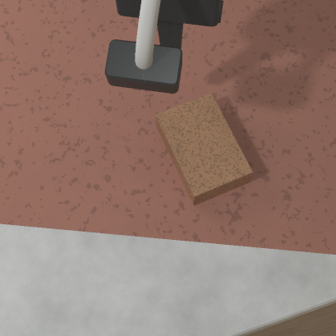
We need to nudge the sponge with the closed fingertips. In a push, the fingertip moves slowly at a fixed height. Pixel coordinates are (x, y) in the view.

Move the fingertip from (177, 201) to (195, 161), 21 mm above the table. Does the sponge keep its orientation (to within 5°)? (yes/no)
no
